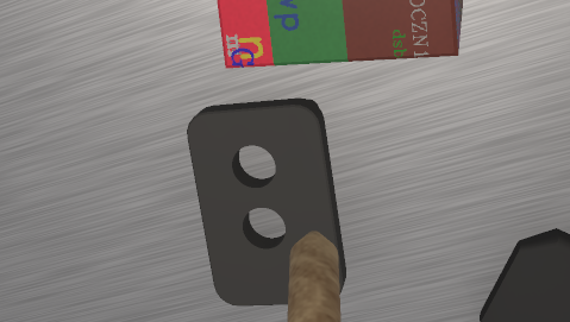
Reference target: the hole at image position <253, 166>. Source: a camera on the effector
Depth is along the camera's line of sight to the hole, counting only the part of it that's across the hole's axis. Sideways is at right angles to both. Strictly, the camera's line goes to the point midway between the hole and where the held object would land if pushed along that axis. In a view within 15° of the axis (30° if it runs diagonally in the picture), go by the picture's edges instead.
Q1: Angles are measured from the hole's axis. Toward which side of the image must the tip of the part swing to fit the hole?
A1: Right
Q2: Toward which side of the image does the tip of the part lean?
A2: Left
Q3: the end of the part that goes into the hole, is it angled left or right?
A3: left
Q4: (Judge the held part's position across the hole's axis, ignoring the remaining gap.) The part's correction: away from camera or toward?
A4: Toward the camera.
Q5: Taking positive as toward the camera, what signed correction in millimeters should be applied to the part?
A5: +1.1 mm
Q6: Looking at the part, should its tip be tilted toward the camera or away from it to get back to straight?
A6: away
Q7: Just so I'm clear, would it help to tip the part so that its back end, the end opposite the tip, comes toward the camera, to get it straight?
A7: Yes
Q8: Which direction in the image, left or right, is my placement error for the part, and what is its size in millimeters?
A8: Right, 18.1 mm
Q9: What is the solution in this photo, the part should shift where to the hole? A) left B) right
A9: A
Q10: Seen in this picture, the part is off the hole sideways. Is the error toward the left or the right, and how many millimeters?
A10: Toward the right, 18.1 mm
